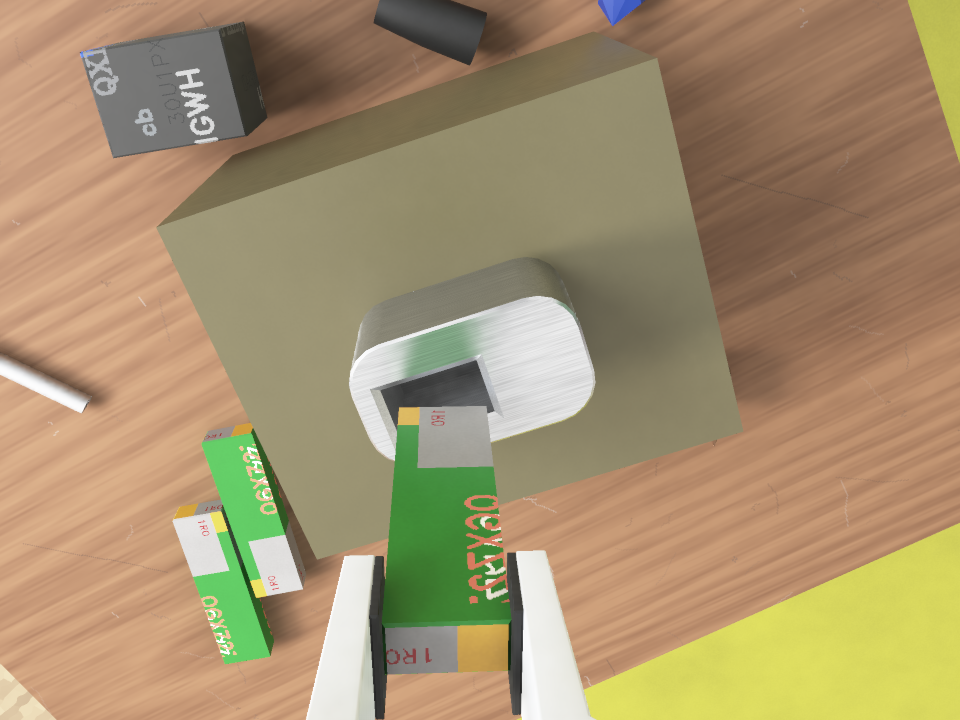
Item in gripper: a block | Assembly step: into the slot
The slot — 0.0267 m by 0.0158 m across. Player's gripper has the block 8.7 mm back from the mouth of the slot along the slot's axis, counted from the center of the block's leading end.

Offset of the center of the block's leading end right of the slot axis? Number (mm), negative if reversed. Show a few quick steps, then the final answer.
Leading end at [443, 425], slot at [437, 404]
Gap along the axis ≈ 8.7 mm
Pushed straight in, it lands at [442, 410]
Its miss has a component of 4.9 px right
Scale that way ≈ 3.79 px/mm
Offset = 4.9 / 3.79 = 1.3 mm
Answer: 1.3
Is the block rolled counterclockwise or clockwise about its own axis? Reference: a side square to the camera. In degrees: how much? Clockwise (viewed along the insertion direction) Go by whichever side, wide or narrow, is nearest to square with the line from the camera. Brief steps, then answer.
Across its leading end, its midline runs from [402, 426] to [484, 424]
Square to the camera, that would run from [402, 426] to [484, 424]
So it's rolled about 0°
Answer: 0°
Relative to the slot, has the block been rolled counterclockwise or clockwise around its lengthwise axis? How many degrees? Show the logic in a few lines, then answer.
Across its leading end, its midline runs from [402, 426] to [484, 424]
Matched to the slot, that would run from [404, 437] to [482, 413]
So it's rolled about 18° clockwise
Answer: 18° clockwise
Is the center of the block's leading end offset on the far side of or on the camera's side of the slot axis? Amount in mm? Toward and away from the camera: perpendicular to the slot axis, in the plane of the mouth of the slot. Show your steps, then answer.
Leading end at [443, 425], slot at [437, 404]
Gap along the axis ≈ 8.7 mm
Pushed straight in, it lands at [442, 410]
Its miss has a component of 6.0 px away from the camera
Scale that way ≈ 3.39 px/mm
Offset = 6.0 / 3.39 = 1.8 mm
Answer: 1.8 mm to the far side
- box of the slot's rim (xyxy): [379, 363, 495, 443]
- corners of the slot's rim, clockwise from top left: [379, 393], [476, 363], [495, 414], [400, 443]
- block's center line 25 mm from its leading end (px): [444, 475]
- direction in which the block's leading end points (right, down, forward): [-0.05, -0.40, 0.92]
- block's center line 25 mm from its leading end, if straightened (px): [444, 475]
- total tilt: 0°
